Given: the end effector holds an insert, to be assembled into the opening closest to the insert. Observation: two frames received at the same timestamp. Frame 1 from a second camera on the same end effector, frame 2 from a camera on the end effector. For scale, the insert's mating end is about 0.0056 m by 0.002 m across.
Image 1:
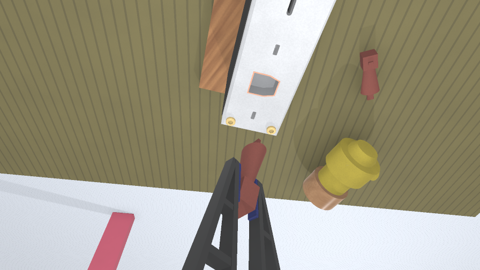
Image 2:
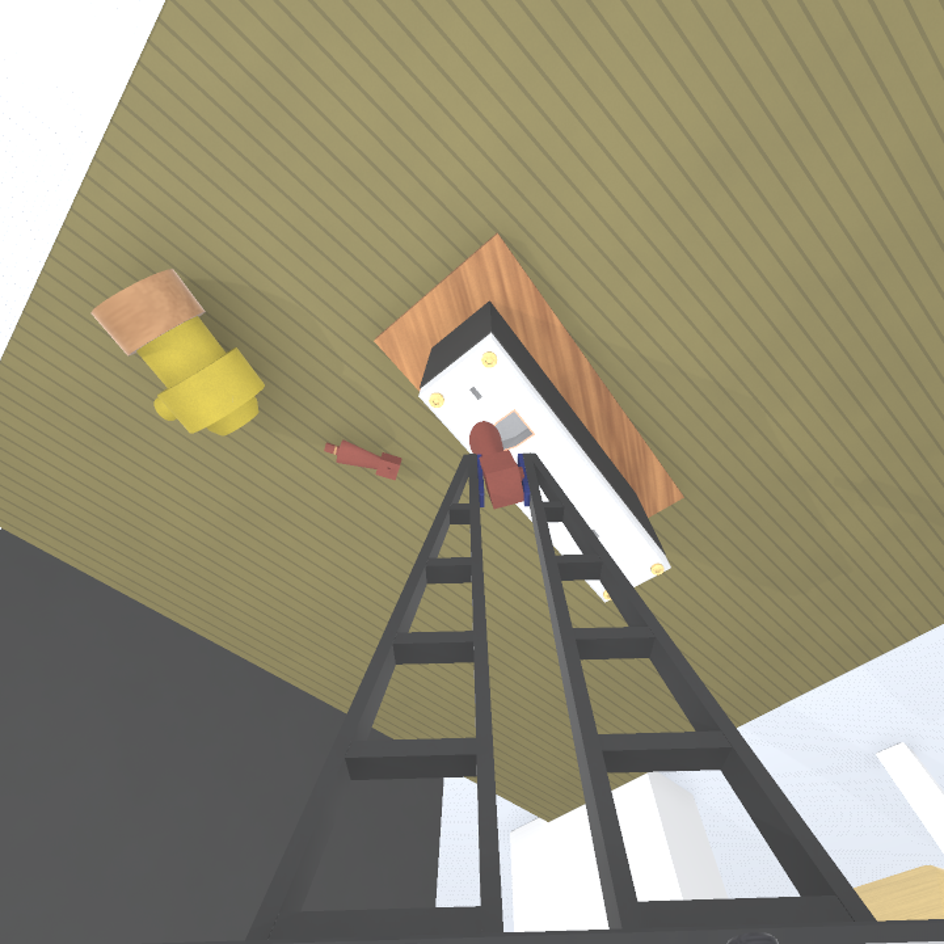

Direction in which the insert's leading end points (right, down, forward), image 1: [0.21, -0.60, 0.77]
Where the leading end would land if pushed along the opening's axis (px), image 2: (481, 402)
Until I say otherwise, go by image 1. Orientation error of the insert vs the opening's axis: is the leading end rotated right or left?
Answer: Right
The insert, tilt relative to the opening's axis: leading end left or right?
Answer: Right
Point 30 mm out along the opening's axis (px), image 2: (475, 423)
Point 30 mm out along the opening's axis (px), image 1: (253, 147)
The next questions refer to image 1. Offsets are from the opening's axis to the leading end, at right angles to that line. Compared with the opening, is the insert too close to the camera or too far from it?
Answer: Too close
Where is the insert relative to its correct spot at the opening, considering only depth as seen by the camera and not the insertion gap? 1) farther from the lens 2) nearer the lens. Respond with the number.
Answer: 2
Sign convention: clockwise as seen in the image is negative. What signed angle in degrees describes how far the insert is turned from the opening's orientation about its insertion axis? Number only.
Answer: -26
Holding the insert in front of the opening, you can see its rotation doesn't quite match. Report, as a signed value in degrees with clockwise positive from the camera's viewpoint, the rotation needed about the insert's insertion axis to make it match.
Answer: -26 degrees
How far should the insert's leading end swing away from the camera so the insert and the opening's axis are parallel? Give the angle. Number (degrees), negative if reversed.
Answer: -3
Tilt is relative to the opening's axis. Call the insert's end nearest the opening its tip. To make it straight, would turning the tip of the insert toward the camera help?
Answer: Yes
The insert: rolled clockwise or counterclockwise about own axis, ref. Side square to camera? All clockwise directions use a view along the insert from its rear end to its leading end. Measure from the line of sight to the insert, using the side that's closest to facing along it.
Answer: Clockwise
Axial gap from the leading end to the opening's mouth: 29.8 mm
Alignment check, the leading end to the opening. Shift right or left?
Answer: Left
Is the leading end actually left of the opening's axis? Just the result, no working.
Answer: No
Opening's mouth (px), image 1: (253, 115)
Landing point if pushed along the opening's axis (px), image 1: (256, 109)
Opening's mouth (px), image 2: (476, 393)
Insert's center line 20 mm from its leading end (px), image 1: (249, 166)
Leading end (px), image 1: (256, 141)
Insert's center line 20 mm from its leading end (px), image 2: (490, 454)
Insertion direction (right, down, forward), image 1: [0.04, -0.66, 0.75]
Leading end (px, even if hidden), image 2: (481, 433)
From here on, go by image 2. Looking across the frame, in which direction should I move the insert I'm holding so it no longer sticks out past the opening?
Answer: To the left.
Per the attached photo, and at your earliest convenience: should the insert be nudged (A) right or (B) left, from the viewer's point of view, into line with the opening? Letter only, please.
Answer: B
